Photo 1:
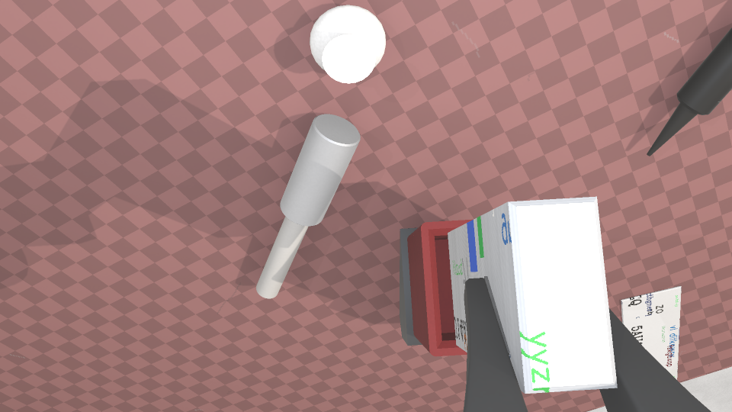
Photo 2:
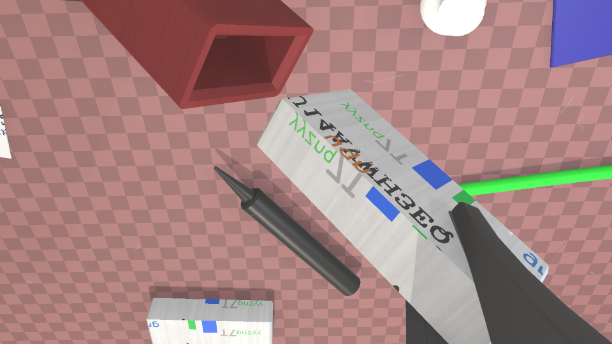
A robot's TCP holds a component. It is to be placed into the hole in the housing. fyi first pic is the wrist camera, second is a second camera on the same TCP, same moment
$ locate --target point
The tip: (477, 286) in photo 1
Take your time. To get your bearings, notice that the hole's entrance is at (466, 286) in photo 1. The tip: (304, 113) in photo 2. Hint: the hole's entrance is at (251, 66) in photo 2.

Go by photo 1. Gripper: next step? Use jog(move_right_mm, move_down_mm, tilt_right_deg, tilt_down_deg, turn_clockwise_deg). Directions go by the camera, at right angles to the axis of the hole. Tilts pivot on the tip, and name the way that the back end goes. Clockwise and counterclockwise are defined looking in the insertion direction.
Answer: jog(0.6, 0.2, 0, 0, 0)
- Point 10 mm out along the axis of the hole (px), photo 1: (472, 286)
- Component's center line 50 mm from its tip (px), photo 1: (533, 290)
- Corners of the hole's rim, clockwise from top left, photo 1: (435, 235), (488, 232), (497, 338), (443, 341)
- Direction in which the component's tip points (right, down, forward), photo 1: [-0.01, 0.12, 0.99]
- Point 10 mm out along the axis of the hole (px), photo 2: (275, 89)
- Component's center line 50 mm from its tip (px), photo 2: (456, 258)
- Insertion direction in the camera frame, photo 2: [-0.67, -0.67, 0.32]
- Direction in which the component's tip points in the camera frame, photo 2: [-0.67, -0.67, 0.32]
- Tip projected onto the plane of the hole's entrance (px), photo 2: (252, 64)
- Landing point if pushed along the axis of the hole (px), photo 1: (464, 285)
